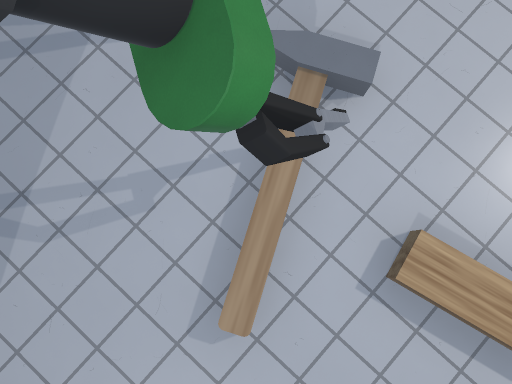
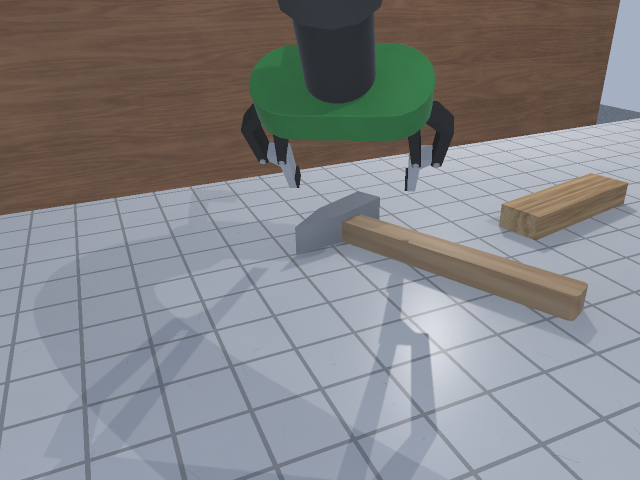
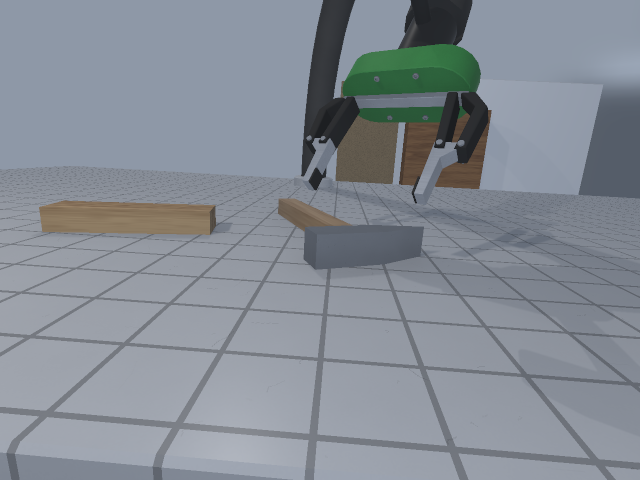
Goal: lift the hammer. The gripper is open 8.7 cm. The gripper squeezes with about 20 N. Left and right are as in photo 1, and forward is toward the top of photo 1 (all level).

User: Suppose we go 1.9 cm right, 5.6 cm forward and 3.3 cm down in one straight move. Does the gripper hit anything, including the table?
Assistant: Yes.
